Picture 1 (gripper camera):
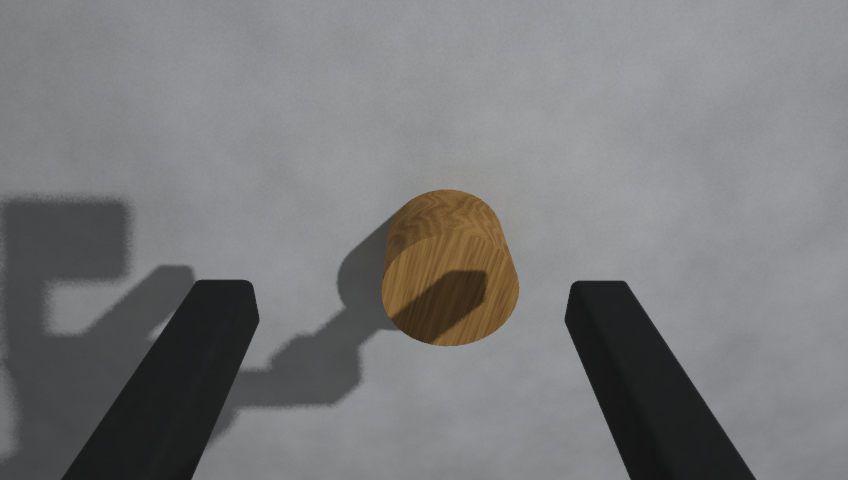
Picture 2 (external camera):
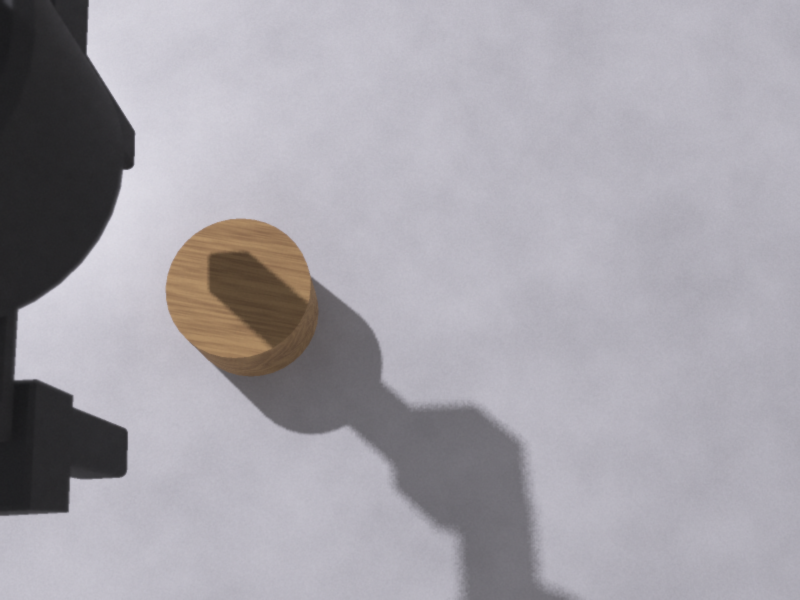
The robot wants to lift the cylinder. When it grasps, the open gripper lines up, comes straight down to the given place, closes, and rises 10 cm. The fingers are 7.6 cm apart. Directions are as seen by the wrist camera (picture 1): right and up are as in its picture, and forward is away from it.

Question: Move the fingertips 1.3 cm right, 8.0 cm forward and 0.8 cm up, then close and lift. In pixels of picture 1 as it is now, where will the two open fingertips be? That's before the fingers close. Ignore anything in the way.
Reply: (356, 256) and (542, 257)

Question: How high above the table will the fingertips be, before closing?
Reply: 0.9 cm

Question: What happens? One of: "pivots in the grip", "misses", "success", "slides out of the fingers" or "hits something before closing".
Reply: success
